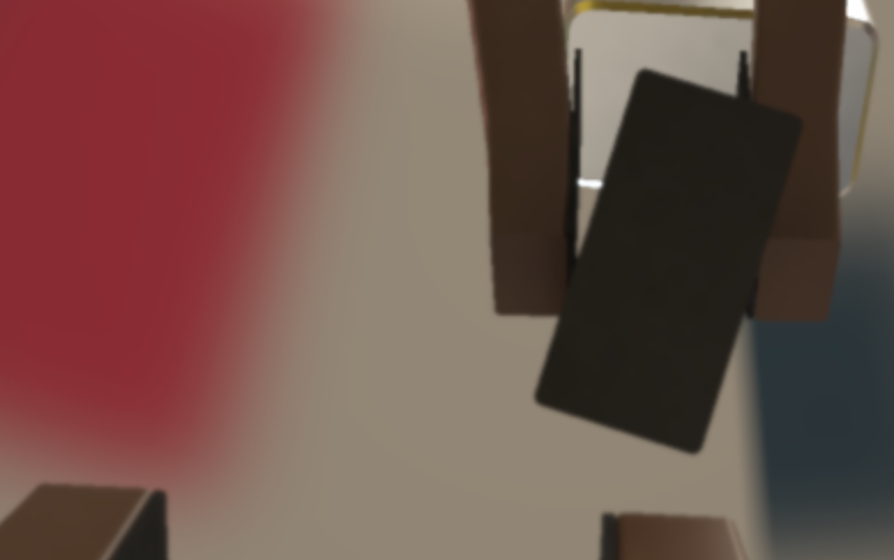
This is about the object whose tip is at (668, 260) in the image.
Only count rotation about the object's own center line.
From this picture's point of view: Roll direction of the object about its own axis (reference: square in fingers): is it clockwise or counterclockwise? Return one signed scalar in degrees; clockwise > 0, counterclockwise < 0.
+17
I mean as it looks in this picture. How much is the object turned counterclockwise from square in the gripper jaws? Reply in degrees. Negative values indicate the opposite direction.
-17
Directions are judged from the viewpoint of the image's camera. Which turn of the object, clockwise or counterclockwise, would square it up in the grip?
Counterclockwise
